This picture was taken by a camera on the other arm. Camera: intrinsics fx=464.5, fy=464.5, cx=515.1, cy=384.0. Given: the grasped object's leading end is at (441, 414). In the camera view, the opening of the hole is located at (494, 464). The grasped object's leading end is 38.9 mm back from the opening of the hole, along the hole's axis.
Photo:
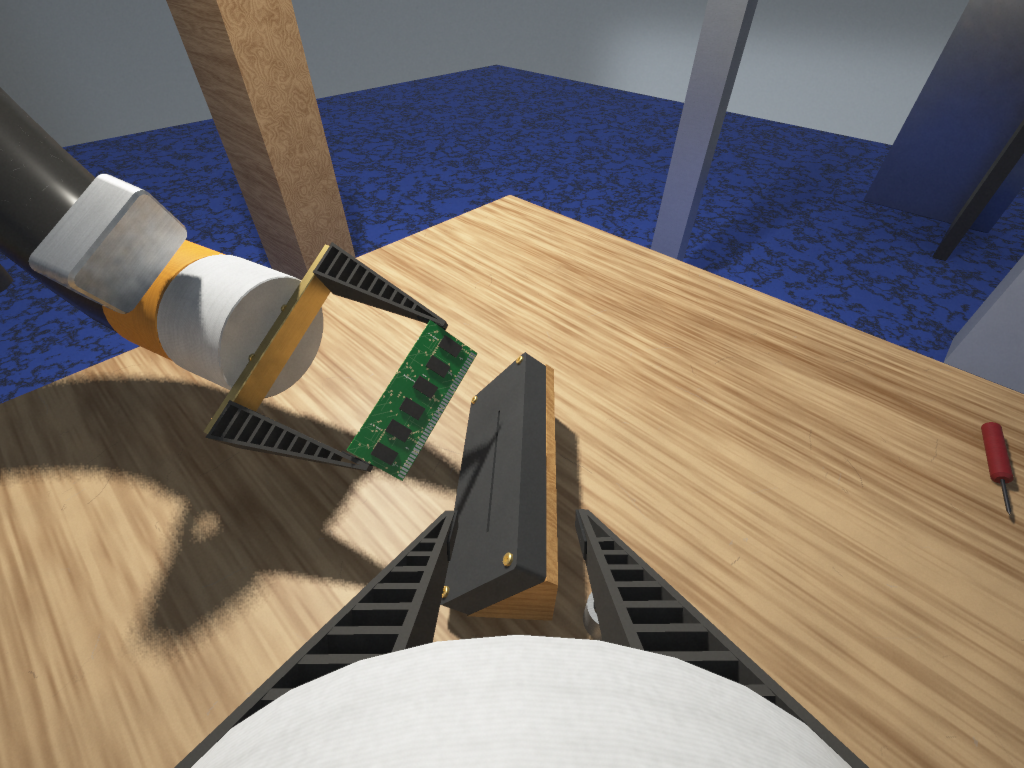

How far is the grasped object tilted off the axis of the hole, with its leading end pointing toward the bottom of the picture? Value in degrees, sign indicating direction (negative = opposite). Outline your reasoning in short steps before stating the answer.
Leading end at (441, 414)
30 mm back along its center line: (396, 385)
If it were straight, that would be at (395, 388)
The difference has a component of 3.2 px toward the top of the picture
At about 1.86 px/mm, that's 3.2 / 1.86 = 1.7 mm
Its back end leans asin(1.7 / 30) = 3° that way, so its leading end points toward the bottom of the picture
Answer: 3

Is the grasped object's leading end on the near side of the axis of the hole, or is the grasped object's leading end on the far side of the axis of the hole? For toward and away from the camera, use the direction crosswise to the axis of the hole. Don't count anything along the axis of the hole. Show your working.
Leading end at (441, 414), hole at (494, 464)
Gap along the axis ≈ 38.9 mm
Pushed straight in, it lands at (495, 443)
Its miss has a component of 8.4 px to the far side
Scale that way ≈ 0.76 px/mm
Offset = 8.4 / 0.76 = 11.1 mm
Answer: Far side

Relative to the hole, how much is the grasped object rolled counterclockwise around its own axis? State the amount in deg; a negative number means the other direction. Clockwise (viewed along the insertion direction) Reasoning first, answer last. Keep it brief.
Across its leading end, its midline runs from (404, 477) to (475, 356)
Matched to the hole, that would run from (422, 469) to (457, 370)
So it's rolled about 35° clockwise
Answer: -35

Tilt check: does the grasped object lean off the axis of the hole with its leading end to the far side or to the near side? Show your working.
If it were straight, the grasped object would be seen about 71° from end-on
It's seen about 76° from end-on
Its back end leans 76 - 71 = 5° to the far side, so its leading end points to the near side
Answer: Near side

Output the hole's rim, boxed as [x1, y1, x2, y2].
[486, 411, 500, 529]

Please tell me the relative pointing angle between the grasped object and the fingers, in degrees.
36°

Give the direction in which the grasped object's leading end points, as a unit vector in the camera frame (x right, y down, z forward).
[0.78, 0.54, 0.33]

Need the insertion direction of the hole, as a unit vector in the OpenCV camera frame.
[0.77, 0.49, 0.42]
